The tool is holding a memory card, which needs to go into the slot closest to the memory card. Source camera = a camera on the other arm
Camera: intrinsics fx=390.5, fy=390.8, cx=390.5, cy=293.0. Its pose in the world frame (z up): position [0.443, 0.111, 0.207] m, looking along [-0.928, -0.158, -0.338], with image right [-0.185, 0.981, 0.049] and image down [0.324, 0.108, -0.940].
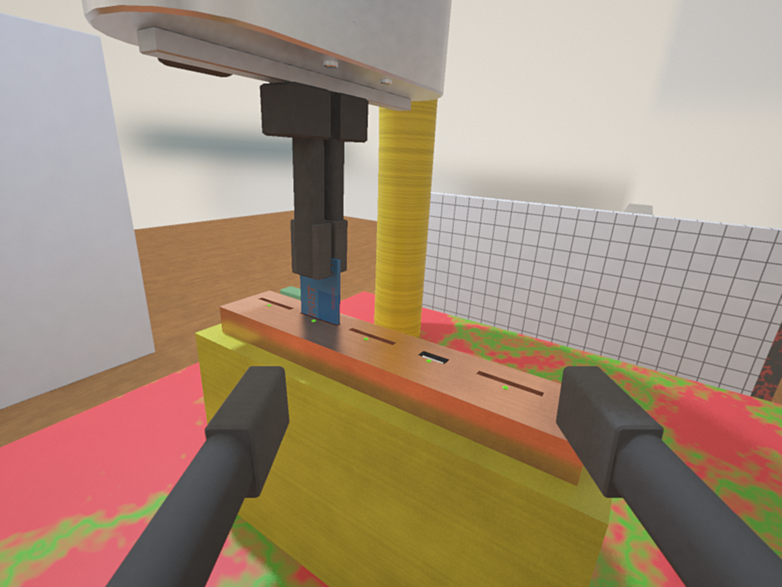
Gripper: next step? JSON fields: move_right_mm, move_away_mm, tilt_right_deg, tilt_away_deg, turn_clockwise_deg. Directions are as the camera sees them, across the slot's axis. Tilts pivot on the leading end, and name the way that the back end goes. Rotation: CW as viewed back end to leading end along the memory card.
{"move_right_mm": -0.2, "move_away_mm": 0.0, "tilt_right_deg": 0, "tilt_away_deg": 0, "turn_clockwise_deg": 0}
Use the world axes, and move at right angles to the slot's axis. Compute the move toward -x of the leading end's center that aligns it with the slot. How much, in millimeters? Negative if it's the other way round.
-0.1
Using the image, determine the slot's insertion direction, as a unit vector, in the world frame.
[0.00, 0.00, -1.00]
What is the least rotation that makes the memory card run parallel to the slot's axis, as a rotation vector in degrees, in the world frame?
[0, 0, 0]
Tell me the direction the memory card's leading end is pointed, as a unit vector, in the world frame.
[-0.01, 0.00, -1.00]
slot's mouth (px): (319, 318)
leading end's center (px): (320, 318)
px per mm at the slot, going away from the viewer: 0.8
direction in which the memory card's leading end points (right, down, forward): [-0.05, 0.94, 0.34]
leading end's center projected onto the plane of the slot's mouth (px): (320, 318)
